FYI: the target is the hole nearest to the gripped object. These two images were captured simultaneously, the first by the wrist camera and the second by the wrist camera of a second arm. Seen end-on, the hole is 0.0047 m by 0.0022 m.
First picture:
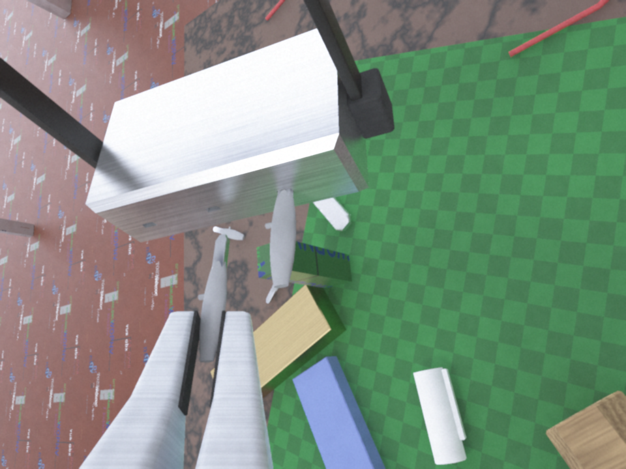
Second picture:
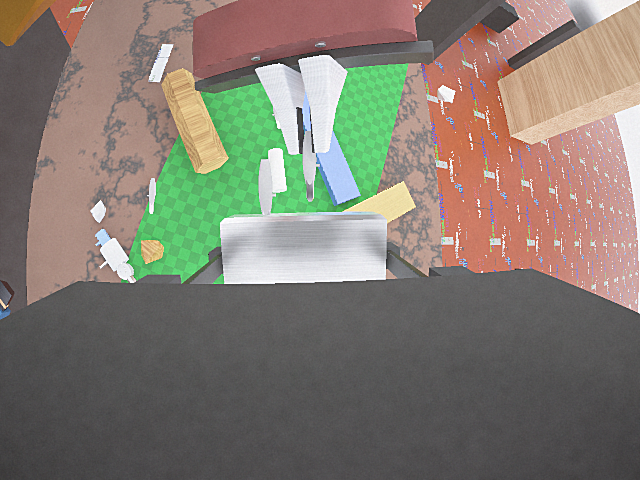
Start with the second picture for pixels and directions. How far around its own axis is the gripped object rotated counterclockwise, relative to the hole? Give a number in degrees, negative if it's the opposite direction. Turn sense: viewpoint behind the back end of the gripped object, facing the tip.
0

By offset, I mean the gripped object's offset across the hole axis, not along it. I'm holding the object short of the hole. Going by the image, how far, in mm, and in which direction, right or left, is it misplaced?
1 mm, left

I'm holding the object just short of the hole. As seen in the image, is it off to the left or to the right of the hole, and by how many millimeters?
To the left, 1 mm

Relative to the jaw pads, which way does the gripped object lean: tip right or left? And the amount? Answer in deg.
1 degree left

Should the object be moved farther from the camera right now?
No

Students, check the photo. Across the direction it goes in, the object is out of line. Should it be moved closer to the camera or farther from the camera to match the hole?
Closer

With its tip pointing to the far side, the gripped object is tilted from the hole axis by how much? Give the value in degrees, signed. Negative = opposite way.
1

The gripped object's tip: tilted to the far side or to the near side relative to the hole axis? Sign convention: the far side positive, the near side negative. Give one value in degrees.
1
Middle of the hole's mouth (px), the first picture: (213, 209)
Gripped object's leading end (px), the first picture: (222, 235)
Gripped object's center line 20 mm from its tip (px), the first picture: (215, 297)
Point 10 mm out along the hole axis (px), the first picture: (209, 238)
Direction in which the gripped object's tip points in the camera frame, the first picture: [0.01, -0.86, 0.51]
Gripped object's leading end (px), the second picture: (310, 201)
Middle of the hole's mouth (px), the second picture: (311, 213)
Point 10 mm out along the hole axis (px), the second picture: (311, 194)
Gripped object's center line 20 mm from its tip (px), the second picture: (309, 164)
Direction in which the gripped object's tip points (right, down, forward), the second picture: [0.01, 0.98, 0.18]
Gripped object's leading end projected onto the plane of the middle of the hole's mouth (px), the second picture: (310, 212)
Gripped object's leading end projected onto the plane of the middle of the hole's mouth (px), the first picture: (224, 217)

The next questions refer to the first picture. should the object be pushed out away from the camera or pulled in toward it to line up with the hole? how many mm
pulled in toward the camera, 4 mm

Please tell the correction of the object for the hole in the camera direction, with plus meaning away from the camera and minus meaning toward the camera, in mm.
-4 mm
